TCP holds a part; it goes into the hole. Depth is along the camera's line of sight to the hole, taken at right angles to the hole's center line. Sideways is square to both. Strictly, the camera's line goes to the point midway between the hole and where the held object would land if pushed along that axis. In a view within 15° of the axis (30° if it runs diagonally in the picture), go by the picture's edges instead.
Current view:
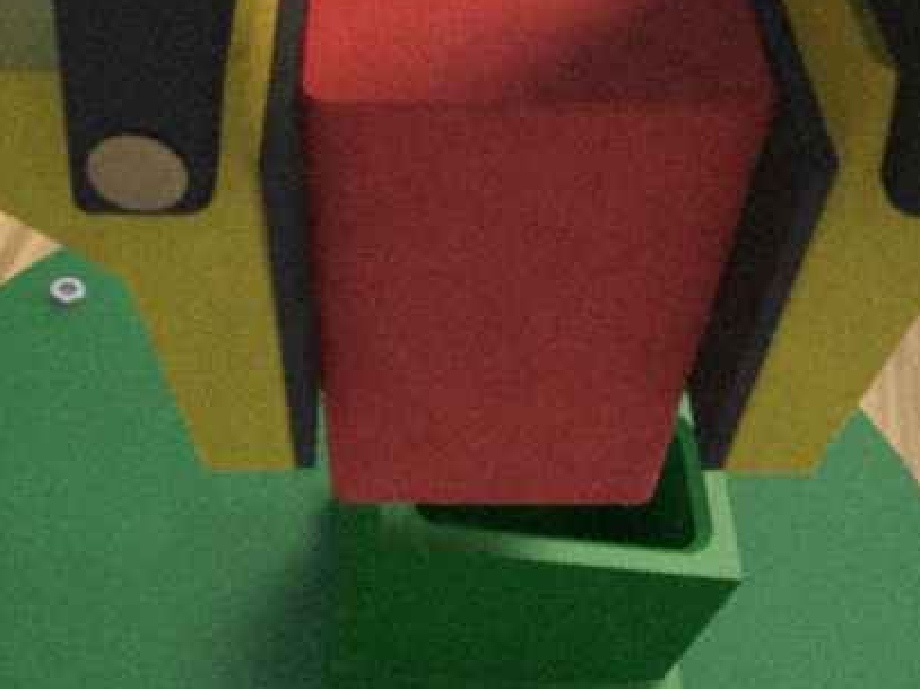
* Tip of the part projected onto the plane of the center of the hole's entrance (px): (461, 508)

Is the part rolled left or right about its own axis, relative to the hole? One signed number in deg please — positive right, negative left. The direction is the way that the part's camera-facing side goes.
1
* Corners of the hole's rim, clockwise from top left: (417, 389), (683, 419), (704, 545), (416, 517)

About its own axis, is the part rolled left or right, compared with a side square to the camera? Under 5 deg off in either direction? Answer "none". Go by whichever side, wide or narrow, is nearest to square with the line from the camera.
Right
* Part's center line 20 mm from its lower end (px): (506, 266)
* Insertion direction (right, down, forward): [-0.15, 0.60, 0.78]

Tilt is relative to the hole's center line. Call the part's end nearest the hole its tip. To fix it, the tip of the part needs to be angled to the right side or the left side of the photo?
It needs to be angled to the left side.

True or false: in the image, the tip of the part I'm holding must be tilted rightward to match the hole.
False
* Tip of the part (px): (488, 436)
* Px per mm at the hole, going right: 10.7

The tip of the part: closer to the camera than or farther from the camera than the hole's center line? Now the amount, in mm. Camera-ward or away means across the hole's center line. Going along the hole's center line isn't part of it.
9 mm closer

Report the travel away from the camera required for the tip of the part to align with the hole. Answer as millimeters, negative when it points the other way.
9
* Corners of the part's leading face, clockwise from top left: (335, 371), (635, 373), (655, 507), (328, 505)
